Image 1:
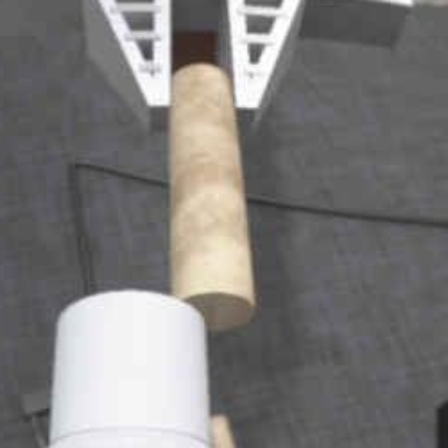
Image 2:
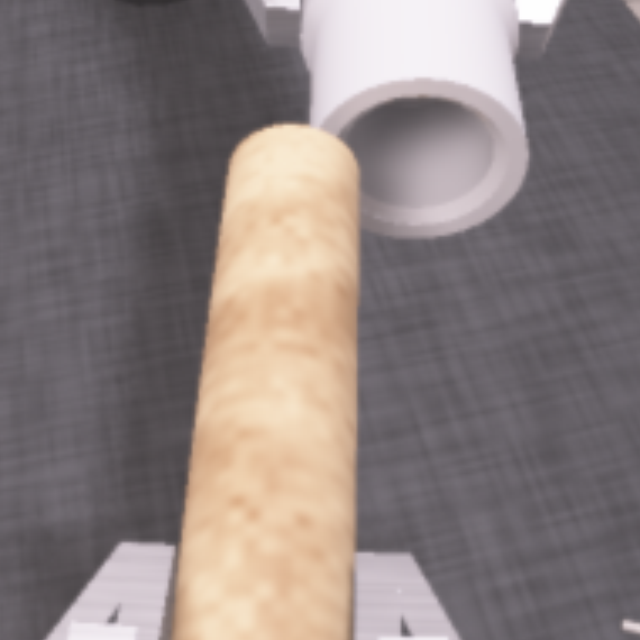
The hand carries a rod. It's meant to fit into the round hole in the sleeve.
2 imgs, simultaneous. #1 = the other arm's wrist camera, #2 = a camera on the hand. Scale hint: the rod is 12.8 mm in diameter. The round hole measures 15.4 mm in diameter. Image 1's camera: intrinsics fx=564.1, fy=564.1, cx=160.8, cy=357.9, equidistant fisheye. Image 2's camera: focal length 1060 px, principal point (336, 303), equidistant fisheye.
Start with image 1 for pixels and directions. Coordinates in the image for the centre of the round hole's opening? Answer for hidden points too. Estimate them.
(131, 329)

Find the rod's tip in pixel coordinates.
(212, 312)

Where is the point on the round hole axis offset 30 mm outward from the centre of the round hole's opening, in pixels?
(133, 182)

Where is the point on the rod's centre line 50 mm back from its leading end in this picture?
(200, 94)

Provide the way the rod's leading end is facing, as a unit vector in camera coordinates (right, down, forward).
[0.00, 0.92, -0.38]

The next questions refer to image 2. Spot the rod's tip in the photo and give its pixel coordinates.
(294, 175)

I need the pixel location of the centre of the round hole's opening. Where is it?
(418, 163)

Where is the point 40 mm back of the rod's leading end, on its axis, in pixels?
(268, 540)

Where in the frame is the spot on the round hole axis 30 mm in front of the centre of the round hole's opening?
(433, 416)

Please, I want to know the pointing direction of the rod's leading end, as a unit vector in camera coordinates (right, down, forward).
[0.02, -0.75, 0.66]

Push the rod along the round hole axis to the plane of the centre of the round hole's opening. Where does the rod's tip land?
(295, 157)

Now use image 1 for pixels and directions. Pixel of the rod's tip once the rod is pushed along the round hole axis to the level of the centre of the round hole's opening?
(213, 327)

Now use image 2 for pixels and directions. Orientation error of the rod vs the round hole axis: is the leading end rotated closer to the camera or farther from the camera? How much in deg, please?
Farther, 2.3°

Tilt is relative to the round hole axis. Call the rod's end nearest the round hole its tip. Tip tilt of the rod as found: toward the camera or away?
As found, the tip is tilted 2.3° away from the camera.

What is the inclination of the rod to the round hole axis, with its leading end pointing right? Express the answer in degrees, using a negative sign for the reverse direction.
+0.7

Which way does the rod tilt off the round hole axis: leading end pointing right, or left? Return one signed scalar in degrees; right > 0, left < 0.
+0.7
